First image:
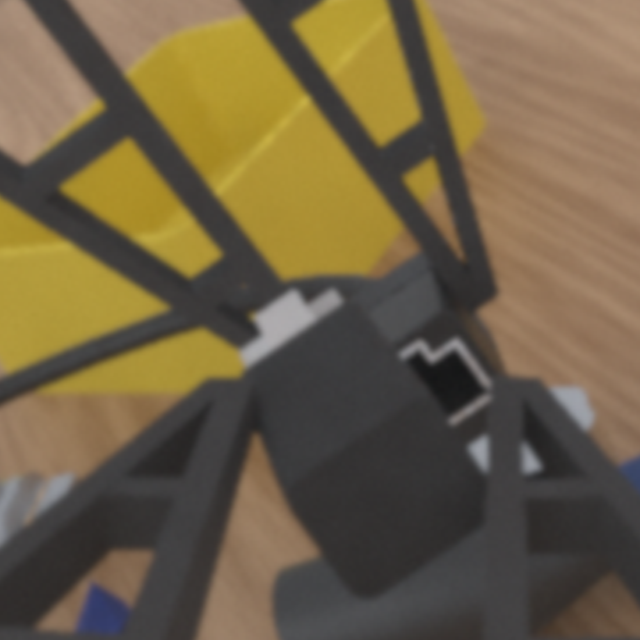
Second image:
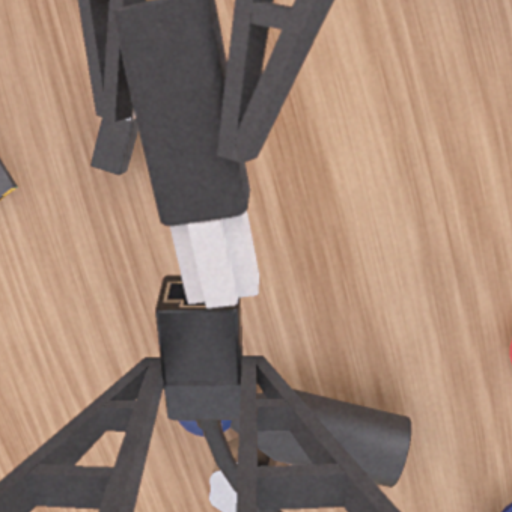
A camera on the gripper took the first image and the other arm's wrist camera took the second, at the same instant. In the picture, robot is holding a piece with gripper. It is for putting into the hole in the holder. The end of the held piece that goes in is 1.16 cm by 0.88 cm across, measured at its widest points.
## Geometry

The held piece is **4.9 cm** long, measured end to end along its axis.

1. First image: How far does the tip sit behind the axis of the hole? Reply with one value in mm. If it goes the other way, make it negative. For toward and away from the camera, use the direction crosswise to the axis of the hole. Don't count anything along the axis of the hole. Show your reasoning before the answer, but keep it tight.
The first image: tip at [303, 345], hole at [429, 398]
The second image: tip at [224, 290], hole at [198, 291]
Let g be the gap along the axis, d the offset away from the first image's camera, and s the offset to the right in the first image
s ≈ -12.3 mm
In the first image it looks -8.5 mm out along the axis: 0.36 g + 0.93 d + 0.09 s = -8.5
In the second image it looks -0.2 mm out along the axis: 0.88 g + 0.4 d + 0.26 s = -0.2
Solving: g = 8.5 mm, d = -11.2 mm
=> -11.2
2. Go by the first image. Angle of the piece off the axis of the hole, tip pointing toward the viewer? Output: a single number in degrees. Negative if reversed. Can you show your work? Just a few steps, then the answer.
If it were straight, the piece would be seen about 19° from end-on
It's seen about 16° from end-on
Its back end leans 19 - 16 = 3° toward the viewer, so its tip points away from the viewer
=> -3
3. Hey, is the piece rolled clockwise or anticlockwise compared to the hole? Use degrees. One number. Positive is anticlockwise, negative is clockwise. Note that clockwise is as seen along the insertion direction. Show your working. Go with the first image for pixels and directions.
Across its tip, its midline runs from [257, 376] to [349, 313]
Matched to the hole, that would run from [258, 378] to [348, 311]
So it's rolled about 2° clockwise
=> -2
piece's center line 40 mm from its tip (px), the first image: [374, 466]
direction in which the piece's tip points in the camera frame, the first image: [-0.27, -0.10, 0.96]
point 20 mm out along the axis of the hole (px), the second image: [192, 194]
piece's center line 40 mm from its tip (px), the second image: [175, 54]
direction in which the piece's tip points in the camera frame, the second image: [0.16, 0.91, 0.39]
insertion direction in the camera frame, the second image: [0.02, 0.92, 0.40]
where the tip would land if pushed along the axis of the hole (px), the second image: [227, 333]
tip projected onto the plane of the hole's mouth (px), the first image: [302, 319]
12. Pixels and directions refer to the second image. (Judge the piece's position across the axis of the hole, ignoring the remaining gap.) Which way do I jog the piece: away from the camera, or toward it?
away
